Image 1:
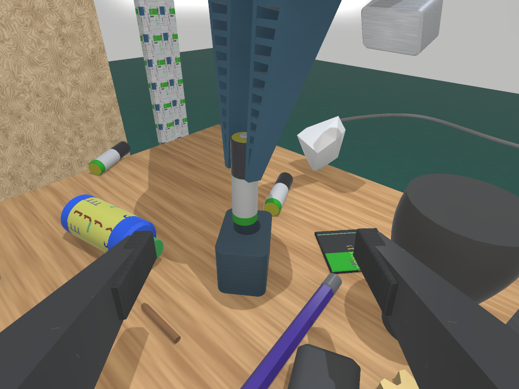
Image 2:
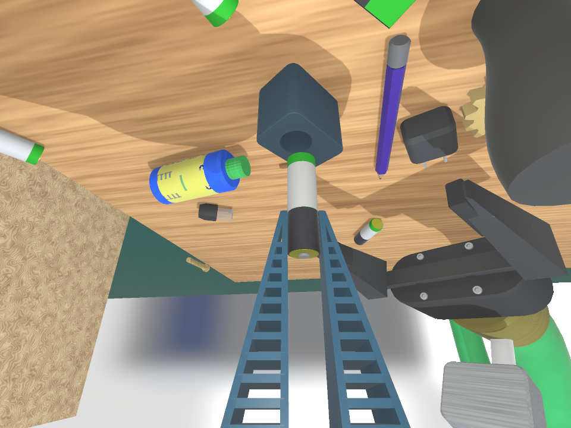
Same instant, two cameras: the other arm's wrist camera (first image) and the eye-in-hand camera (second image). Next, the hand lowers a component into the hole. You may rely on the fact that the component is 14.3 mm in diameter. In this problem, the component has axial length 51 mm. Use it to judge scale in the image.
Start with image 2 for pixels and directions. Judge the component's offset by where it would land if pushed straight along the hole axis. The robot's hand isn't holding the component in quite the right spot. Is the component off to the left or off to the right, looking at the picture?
It's off to the right.
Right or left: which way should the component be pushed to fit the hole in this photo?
It should be pushed to the left.
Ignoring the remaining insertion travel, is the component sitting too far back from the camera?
Yes.
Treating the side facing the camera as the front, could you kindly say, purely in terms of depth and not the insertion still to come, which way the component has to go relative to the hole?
Toward the front
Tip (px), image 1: (244, 218)
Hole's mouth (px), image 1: (246, 225)
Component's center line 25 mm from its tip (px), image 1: (244, 181)
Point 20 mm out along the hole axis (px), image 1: (246, 198)
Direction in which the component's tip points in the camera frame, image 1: [-0.03, 0.83, 0.56]
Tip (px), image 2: (301, 160)
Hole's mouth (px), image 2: (296, 142)
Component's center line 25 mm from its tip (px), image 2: (302, 203)
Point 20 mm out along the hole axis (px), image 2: (296, 174)
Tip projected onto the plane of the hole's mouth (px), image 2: (300, 146)
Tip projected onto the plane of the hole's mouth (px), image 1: (244, 230)
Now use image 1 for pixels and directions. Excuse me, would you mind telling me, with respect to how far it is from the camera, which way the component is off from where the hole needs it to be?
Too near the camera
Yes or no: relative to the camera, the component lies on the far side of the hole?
No
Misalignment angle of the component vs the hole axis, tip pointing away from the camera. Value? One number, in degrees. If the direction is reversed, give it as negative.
0
